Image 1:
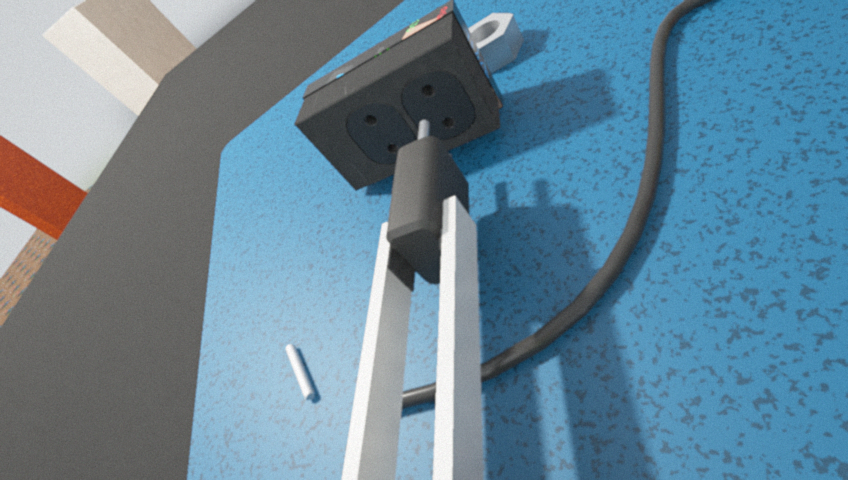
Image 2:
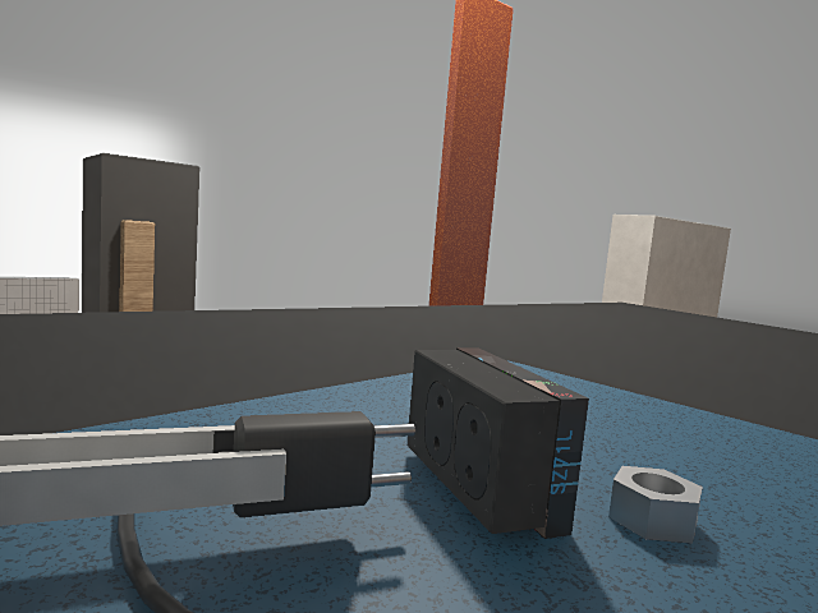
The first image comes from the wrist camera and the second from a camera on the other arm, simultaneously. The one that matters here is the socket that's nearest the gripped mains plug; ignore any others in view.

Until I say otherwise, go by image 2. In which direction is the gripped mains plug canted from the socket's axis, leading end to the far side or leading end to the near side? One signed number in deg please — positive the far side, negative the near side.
0
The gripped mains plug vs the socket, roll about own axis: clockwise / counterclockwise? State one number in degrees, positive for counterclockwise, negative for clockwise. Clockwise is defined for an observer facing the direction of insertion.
0
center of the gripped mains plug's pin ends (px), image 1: (436, 140)
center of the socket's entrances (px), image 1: (438, 107)
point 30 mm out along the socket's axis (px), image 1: (436, 147)
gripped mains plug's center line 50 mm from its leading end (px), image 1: (431, 226)
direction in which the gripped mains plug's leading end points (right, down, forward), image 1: [0.06, -0.75, 0.66]
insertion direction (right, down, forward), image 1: [0.06, -0.75, 0.65]
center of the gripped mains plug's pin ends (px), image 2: (412, 454)
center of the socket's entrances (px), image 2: (471, 450)
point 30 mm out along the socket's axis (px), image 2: (400, 455)
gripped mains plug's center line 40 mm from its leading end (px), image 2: (306, 461)
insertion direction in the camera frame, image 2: [0.93, 0.03, 0.37]
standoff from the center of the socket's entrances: 0.0252 m
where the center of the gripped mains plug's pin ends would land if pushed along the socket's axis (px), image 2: (471, 449)
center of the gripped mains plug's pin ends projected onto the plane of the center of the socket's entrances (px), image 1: (438, 107)
